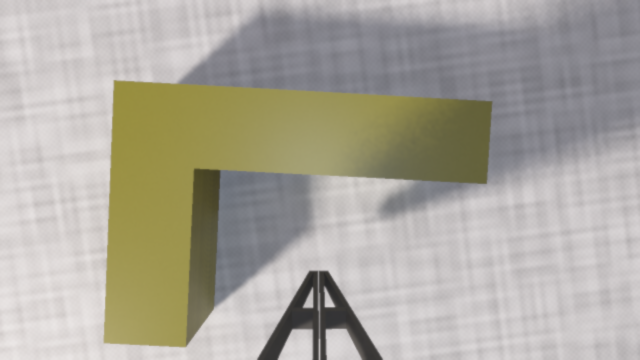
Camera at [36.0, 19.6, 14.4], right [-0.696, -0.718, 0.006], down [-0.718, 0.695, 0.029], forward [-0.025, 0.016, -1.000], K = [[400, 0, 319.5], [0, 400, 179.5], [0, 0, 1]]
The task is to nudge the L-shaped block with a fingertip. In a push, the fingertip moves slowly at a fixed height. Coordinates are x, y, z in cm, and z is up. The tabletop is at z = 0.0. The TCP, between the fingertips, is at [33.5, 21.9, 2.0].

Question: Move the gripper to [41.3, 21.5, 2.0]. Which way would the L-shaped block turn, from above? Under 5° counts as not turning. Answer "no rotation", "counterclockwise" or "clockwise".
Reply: clockwise

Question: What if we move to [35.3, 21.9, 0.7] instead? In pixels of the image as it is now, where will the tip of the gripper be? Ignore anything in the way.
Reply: [282, 229]

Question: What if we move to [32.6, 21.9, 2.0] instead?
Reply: [339, 298]
